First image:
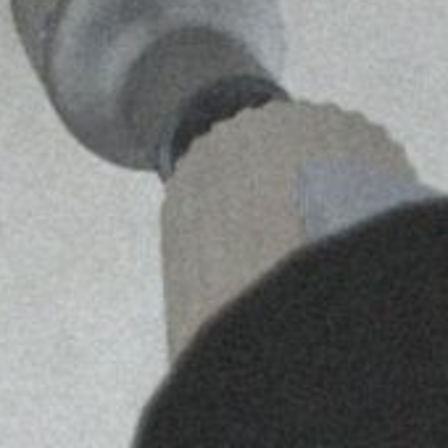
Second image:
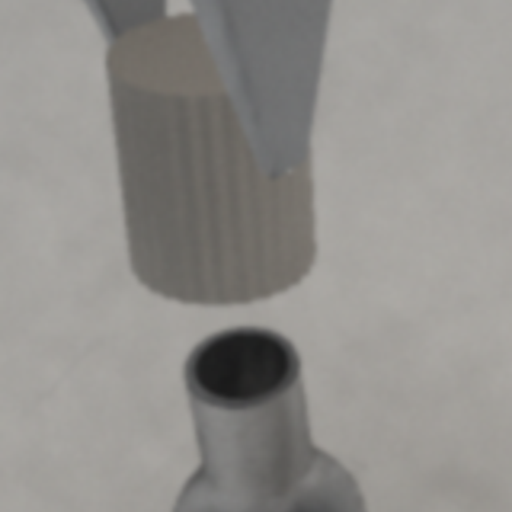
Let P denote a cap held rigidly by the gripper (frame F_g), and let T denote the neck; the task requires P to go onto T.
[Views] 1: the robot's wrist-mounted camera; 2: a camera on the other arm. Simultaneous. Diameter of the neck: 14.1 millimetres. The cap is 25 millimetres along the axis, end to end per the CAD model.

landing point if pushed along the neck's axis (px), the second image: (243, 368)
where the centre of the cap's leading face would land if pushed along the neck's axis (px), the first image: (234, 143)
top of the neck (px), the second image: (241, 365)
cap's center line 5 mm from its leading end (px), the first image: (293, 242)
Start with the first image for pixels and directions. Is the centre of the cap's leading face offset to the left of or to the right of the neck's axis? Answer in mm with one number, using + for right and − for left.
0.2
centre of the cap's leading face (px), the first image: (287, 213)
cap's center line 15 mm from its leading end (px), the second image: (213, 135)
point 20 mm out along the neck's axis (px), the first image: (292, 229)
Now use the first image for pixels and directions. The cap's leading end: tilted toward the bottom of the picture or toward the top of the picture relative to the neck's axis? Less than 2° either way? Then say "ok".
up
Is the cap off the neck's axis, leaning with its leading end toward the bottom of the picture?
no
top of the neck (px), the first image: (231, 148)
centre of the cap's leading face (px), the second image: (223, 257)
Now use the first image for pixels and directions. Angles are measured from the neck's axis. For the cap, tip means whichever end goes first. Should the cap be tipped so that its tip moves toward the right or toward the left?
Its tip should move toward the left.
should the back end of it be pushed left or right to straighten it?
right
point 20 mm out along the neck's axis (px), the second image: (219, 238)
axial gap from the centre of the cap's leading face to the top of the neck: 17.6 mm
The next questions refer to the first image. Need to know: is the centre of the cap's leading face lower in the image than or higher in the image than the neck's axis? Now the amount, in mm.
0.5 mm higher
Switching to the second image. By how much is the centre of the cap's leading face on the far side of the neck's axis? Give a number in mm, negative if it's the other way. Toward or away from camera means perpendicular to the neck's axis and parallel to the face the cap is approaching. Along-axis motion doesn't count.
-0.5
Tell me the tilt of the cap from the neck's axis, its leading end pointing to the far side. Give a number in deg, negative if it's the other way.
-11
